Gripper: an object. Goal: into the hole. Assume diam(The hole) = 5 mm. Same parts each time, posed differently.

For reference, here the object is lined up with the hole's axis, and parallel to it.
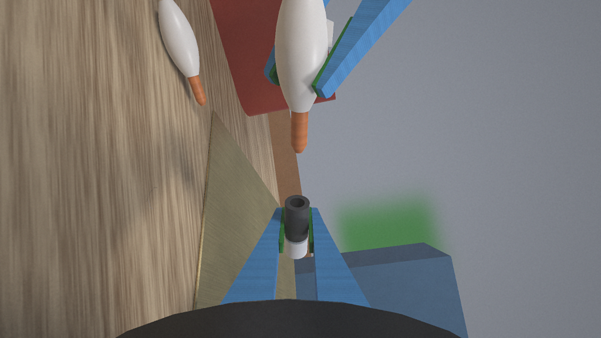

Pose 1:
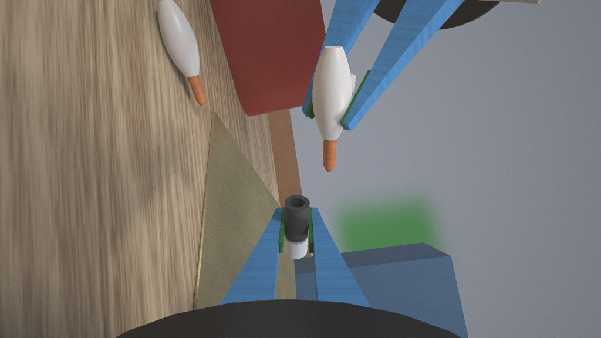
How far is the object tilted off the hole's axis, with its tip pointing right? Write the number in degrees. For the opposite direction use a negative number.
2.6

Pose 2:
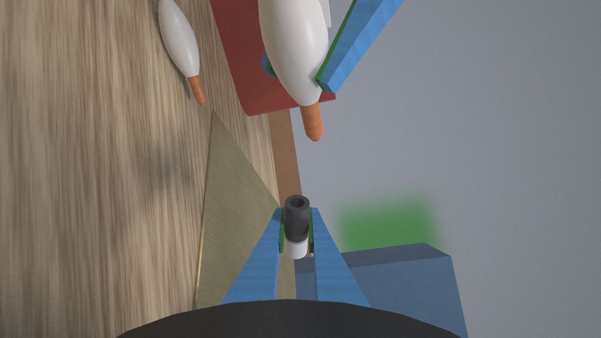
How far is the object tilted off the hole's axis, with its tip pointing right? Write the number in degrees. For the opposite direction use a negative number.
11.3

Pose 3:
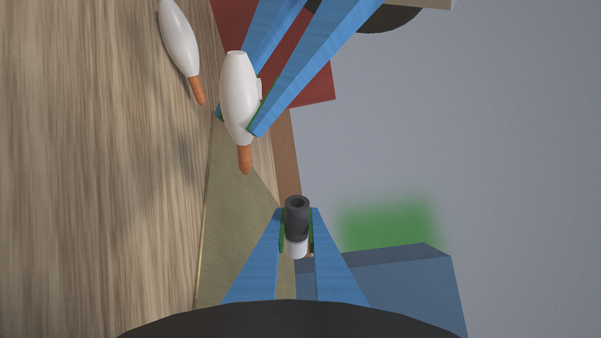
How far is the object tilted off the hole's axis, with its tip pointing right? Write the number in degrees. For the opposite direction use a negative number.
-0.8

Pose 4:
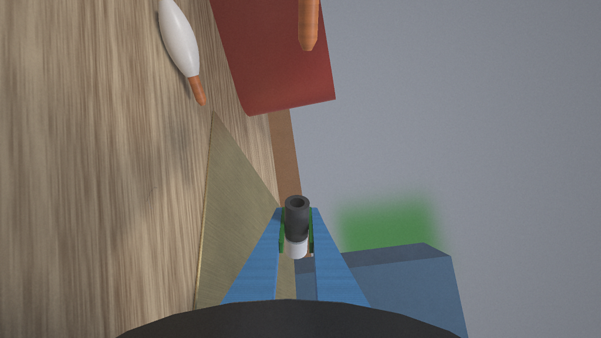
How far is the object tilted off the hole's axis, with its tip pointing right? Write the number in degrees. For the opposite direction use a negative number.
0.5

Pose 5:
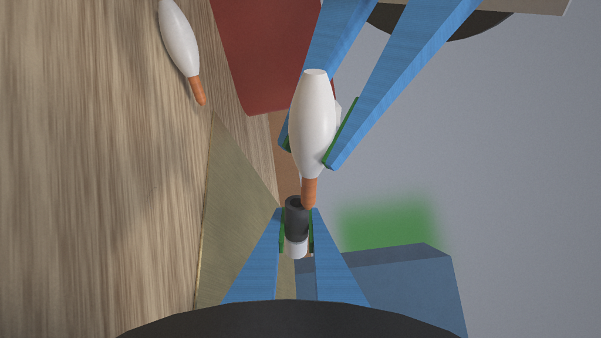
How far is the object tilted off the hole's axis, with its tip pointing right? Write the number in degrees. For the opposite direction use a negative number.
0.0

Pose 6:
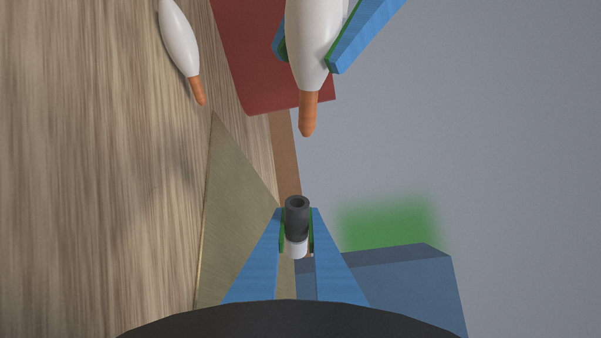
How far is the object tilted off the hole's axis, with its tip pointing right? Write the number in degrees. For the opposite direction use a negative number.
-1.1
